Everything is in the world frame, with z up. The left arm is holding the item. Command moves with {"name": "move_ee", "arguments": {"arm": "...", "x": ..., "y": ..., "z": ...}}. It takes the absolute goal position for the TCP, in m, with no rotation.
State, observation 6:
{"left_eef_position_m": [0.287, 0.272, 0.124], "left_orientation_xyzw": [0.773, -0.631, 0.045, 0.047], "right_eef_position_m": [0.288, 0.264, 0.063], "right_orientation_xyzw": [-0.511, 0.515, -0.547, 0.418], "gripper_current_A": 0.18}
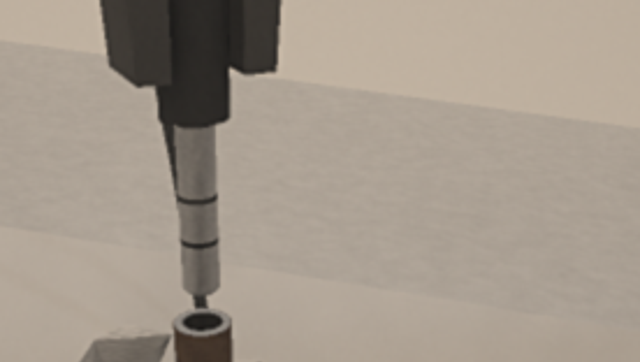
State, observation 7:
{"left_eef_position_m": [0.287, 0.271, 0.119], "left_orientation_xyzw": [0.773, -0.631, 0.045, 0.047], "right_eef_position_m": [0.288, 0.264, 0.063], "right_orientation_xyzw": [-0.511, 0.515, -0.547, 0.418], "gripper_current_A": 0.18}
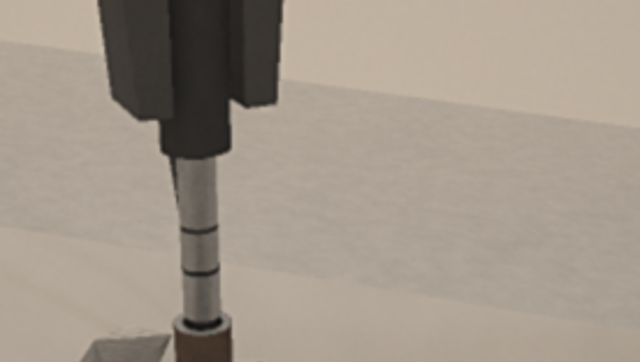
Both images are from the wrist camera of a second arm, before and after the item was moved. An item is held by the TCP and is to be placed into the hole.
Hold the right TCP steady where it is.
{"name": "move_ee", "arguments": {"arm": "right", "x": 0.288, "y": 0.264, "z": 0.063}}
